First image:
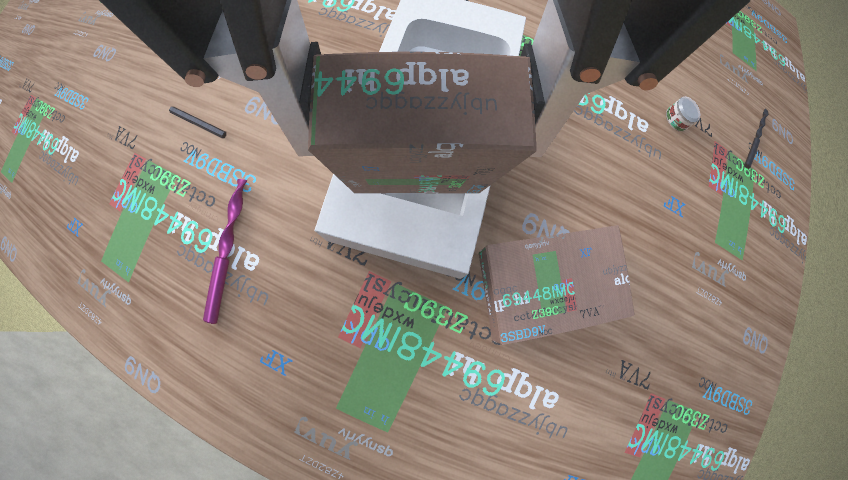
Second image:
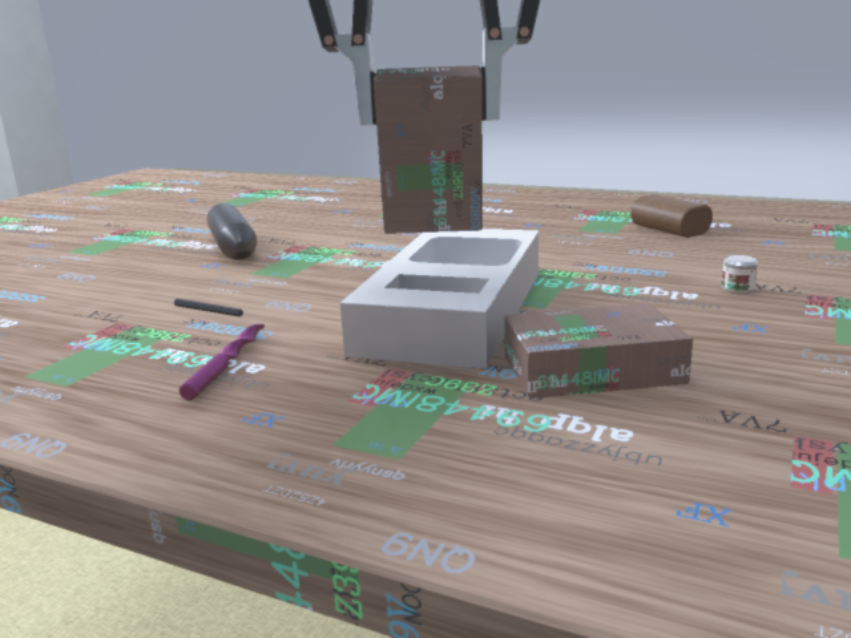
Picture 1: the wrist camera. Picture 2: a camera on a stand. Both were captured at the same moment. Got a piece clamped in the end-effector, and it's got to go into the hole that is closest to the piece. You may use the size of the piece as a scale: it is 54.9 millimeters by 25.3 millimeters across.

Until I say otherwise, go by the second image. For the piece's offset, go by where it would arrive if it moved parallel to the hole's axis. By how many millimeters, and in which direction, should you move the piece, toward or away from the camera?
7.1 mm away from the camera
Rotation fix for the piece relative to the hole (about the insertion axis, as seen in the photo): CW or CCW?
CW
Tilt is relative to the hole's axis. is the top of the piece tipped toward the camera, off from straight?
yes
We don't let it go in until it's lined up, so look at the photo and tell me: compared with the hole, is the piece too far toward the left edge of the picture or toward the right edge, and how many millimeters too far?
Toward the left edge, 1.0 mm
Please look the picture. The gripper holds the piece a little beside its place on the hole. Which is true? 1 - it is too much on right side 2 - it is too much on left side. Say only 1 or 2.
2
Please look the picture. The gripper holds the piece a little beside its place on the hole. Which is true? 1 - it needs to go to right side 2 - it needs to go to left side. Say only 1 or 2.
1
